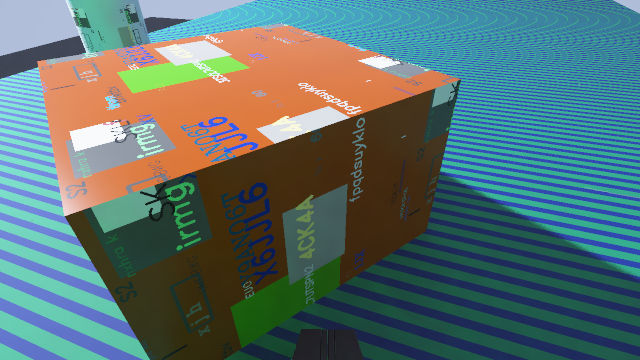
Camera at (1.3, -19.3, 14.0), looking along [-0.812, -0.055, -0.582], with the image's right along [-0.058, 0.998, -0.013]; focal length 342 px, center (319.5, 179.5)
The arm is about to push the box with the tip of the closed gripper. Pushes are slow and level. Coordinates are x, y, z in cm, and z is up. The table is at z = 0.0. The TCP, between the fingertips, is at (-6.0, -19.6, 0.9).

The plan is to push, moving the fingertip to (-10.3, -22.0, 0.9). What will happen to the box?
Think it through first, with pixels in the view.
The push goes from (327, 341) to (282, 256).
In the view, it goes mostly up.
The center of mass is at (243, 151). Projected to the push's height, it's at (251, 201).
The push's line passes through the center of mass.
Pushing up, through the center of mass, slides it with almost no turn.
Answer: It slides along with almost no turn.
